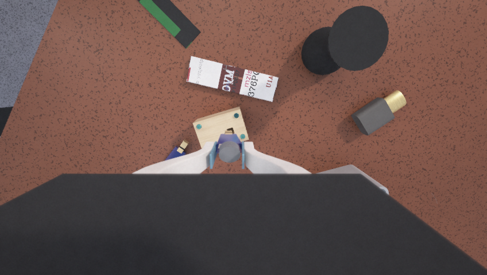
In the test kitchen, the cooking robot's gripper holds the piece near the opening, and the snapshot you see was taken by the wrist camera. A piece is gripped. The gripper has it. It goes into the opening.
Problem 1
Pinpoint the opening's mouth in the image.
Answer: (230, 131)
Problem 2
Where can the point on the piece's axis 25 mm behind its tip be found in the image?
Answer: (228, 140)
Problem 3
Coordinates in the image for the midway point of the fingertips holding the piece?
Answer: (229, 147)
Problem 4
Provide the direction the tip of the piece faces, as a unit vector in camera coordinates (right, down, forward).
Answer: [-0.07, -0.21, 0.97]
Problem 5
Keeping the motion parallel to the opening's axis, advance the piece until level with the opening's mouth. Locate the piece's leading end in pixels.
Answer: (229, 128)
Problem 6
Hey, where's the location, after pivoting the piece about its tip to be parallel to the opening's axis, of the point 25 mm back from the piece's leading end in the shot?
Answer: (227, 140)
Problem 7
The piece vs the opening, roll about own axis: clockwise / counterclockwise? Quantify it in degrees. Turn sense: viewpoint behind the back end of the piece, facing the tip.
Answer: Unclear from this view: probably between 25° clockwise and 14° counterclockwise. A closer look or another angle would help.
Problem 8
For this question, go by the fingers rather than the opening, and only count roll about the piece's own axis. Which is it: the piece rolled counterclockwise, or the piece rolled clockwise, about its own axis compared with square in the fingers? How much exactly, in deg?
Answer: Hard to tell from this view: probably between 18° clockwise and 20° counterclockwise. A closer look or another angle would help.
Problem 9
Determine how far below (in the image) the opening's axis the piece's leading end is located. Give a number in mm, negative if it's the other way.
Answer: -3.7
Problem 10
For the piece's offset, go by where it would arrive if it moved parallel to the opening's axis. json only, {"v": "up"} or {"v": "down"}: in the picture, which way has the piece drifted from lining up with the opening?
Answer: {"v": "up"}
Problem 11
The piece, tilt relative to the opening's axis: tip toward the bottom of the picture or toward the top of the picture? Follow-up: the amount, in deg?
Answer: 1° down
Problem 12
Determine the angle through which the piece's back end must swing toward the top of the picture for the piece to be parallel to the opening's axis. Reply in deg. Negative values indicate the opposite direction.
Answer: -1
